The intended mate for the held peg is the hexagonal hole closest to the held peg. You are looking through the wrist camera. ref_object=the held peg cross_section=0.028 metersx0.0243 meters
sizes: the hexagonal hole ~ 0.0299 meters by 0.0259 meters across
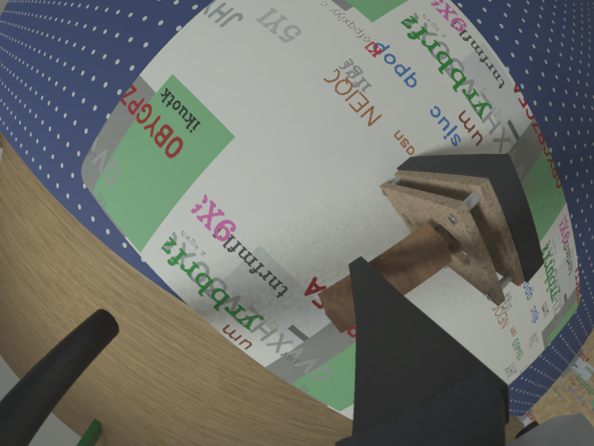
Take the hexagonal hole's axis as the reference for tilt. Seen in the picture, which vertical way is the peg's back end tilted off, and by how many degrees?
Up, 4.6°
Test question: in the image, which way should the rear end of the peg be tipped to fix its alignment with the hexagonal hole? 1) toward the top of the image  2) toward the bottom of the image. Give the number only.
2
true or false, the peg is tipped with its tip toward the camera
false
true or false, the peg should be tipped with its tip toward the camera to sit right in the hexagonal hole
true
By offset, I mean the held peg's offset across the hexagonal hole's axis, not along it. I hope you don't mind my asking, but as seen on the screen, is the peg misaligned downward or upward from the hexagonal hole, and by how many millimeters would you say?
Upward, 6.6 mm
